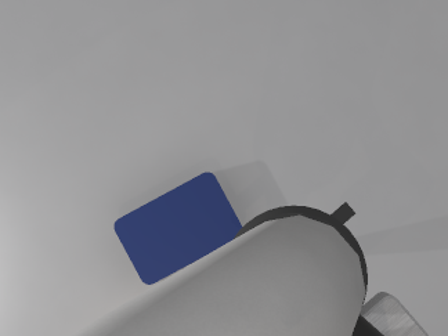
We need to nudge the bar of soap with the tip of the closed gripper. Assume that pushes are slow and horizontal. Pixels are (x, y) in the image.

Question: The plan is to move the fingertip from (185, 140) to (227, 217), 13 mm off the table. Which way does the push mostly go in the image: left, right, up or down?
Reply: down

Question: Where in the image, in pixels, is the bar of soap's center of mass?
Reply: (179, 227)

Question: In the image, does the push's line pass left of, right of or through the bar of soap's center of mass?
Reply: Right of it

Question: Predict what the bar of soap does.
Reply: It slides, and turns clockwise by about 35° (seen from above).
